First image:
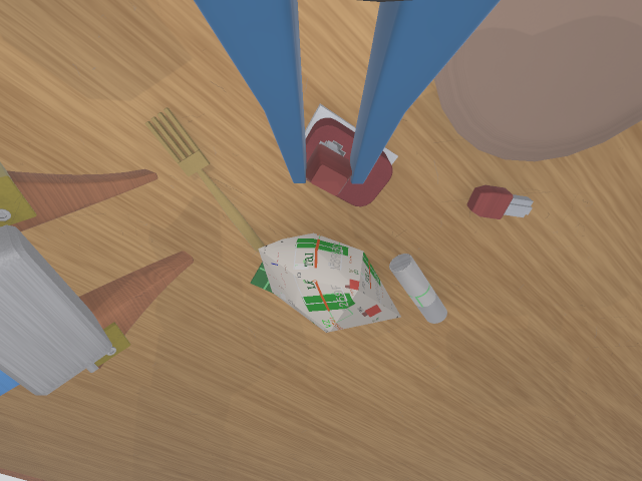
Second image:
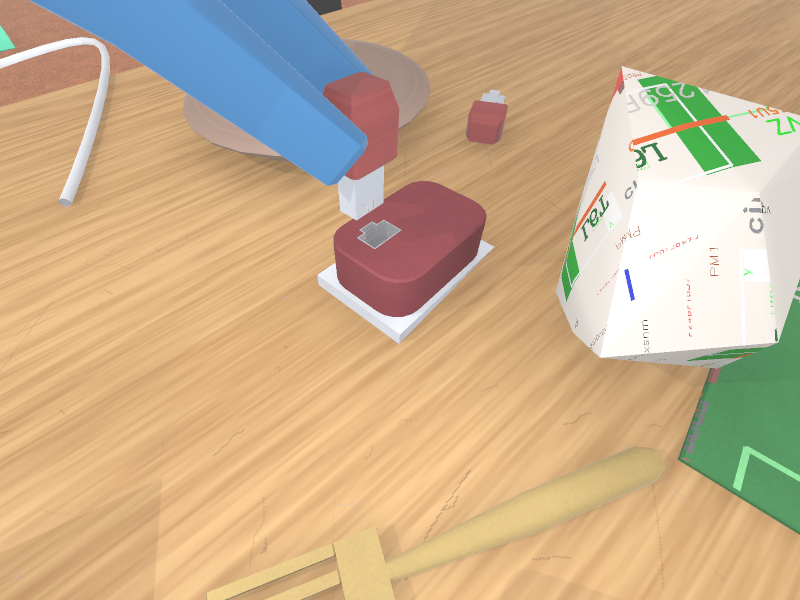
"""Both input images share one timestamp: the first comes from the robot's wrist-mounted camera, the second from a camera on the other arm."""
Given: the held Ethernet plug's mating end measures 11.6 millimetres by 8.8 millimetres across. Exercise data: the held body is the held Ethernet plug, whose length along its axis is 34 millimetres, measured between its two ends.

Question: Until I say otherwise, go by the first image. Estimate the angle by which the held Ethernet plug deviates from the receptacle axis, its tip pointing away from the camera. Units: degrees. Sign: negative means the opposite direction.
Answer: 0
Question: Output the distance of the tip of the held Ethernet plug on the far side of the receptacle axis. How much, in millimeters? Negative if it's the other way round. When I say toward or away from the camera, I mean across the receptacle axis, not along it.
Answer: -5.0
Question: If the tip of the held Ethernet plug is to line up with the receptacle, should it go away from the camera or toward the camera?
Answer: away
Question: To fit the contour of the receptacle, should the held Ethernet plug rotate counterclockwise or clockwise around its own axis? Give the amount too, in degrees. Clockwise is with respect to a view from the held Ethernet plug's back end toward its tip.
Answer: clockwise, 1°
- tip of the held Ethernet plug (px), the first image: (327, 152)
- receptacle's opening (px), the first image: (332, 152)
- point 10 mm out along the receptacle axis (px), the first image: (333, 159)
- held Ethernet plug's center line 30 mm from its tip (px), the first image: (328, 176)
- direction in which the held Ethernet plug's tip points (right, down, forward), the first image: [0.00, -0.60, 0.80]
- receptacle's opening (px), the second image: (379, 233)
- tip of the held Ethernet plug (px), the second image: (362, 207)
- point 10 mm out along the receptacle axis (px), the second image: (379, 208)
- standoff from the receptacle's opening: 11.8 mm
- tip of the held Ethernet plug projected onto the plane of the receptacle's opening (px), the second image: (363, 238)
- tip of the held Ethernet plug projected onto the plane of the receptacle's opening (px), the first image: (326, 144)
